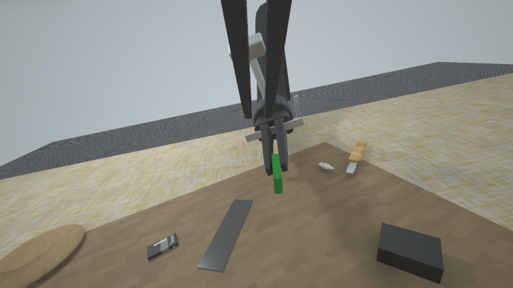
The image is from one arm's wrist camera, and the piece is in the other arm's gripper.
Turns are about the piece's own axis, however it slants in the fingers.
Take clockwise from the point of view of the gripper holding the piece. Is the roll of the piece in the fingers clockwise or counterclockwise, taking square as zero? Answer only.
counterclockwise
